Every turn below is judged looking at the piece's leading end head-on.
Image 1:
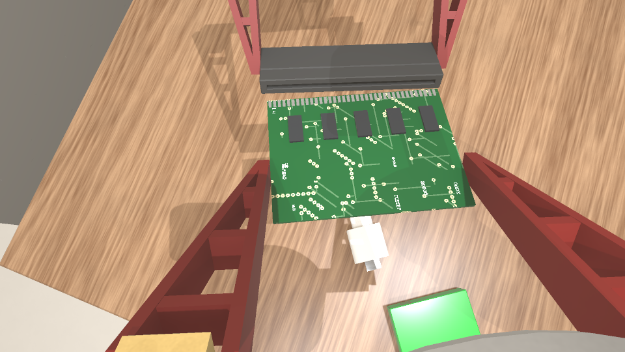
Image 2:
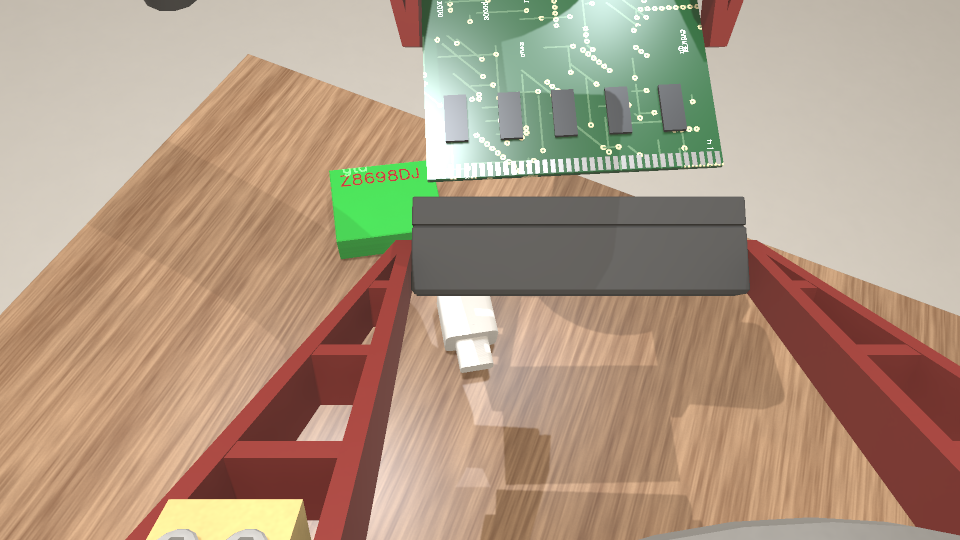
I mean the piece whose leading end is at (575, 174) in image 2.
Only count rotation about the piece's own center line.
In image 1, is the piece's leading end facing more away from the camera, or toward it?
Away
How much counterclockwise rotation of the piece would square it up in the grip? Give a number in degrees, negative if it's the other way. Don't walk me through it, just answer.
0
